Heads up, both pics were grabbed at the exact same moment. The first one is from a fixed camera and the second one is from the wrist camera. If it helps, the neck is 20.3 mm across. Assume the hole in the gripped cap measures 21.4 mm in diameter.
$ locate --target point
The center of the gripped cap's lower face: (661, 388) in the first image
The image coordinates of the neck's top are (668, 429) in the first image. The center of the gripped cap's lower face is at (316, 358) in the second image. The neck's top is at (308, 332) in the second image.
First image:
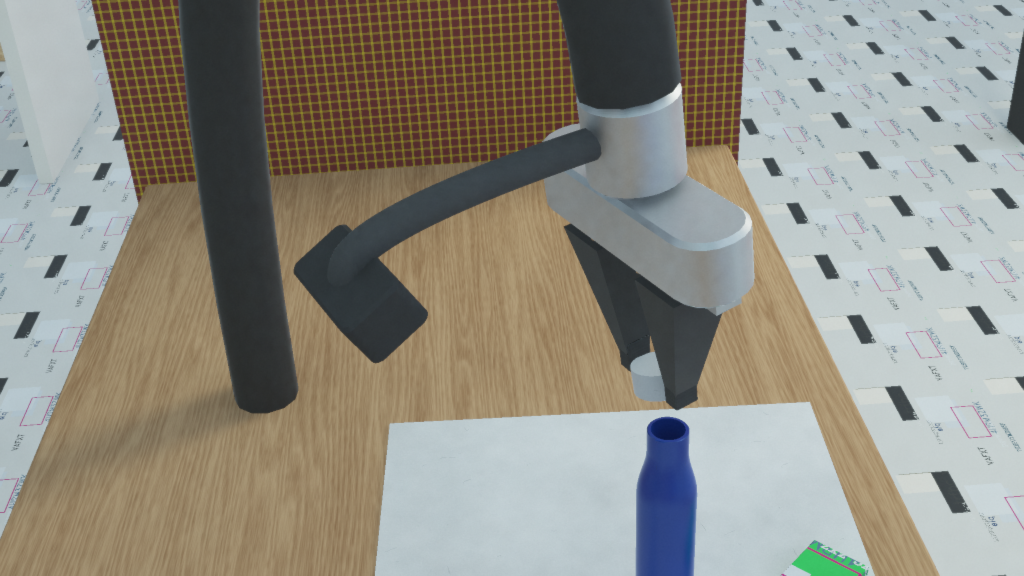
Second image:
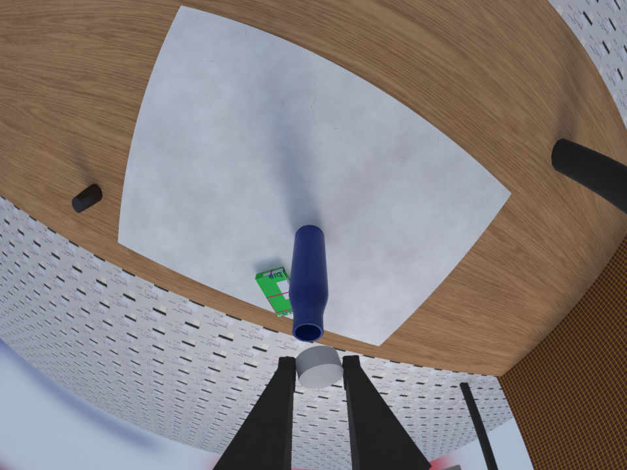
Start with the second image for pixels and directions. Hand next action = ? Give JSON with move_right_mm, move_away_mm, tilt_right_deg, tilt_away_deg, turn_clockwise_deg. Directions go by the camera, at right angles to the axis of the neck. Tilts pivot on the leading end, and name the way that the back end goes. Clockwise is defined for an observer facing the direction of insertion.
{"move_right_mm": -5.2, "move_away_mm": 0.8, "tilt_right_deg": -12, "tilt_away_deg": 2, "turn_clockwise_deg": 0}
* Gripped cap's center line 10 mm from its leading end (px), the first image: (658, 369)
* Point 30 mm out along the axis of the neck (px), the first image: (669, 378)
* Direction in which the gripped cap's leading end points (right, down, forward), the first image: [0.17, 0.91, 0.37]
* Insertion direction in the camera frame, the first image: [0.05, 0.85, 0.53]
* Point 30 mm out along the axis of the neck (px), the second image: (307, 372)
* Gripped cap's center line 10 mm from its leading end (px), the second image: (320, 372)
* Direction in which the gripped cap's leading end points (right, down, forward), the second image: [-0.22, -0.47, 0.86]
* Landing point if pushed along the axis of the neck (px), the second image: (316, 332)
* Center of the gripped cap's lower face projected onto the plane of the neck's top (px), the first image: (660, 423)
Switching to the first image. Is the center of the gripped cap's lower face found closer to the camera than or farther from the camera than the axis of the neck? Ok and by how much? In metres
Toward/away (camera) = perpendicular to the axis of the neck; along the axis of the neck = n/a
Farther, 0.0038 m
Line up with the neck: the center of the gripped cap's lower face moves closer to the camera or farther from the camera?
Closer
